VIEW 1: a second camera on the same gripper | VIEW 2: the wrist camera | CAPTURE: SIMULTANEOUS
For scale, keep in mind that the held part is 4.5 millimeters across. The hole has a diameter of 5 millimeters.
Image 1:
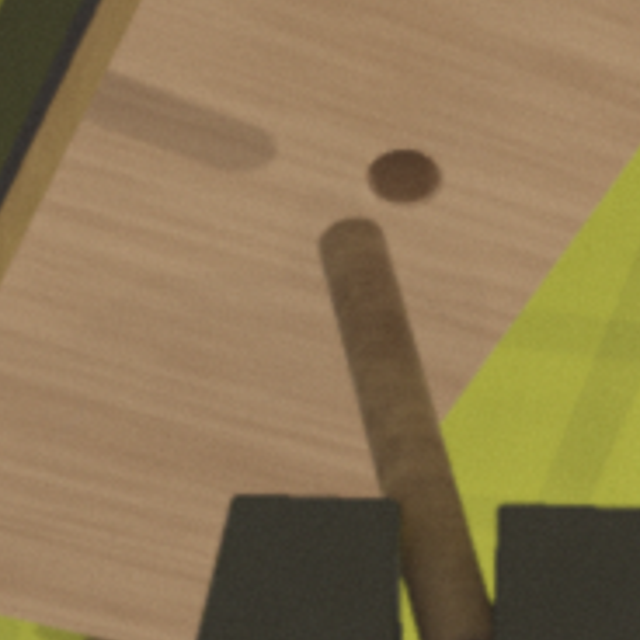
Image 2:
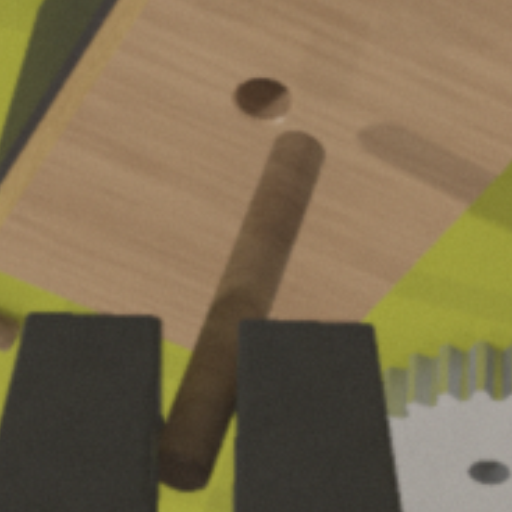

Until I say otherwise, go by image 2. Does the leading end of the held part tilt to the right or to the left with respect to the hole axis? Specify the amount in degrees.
9° right
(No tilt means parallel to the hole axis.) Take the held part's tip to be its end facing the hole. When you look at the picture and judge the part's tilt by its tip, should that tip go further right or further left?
The tip should go further left.
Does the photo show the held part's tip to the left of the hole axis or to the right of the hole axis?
Right
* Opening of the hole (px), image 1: (402, 179)
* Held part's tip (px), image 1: (350, 238)
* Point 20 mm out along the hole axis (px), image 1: (415, 403)
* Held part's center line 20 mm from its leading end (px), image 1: (413, 469)
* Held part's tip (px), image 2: (300, 147)
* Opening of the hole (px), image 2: (263, 101)
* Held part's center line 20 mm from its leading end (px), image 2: (233, 327)
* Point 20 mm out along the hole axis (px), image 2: (236, 278)
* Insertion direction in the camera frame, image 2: [0.13, -0.69, 0.71]
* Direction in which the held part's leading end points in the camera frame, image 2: [0.29, -0.66, 0.69]
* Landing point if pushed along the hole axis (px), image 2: (306, 103)
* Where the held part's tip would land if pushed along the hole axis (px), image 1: (348, 183)
